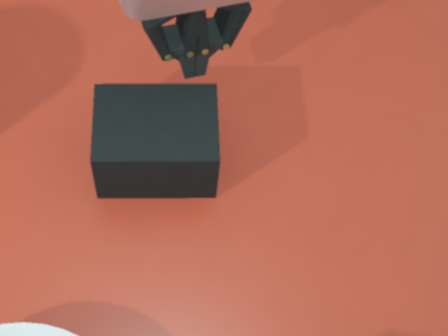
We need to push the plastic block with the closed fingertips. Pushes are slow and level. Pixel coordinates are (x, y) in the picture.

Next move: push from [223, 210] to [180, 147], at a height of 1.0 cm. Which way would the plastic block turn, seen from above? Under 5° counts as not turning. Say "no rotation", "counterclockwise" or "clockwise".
counterclockwise
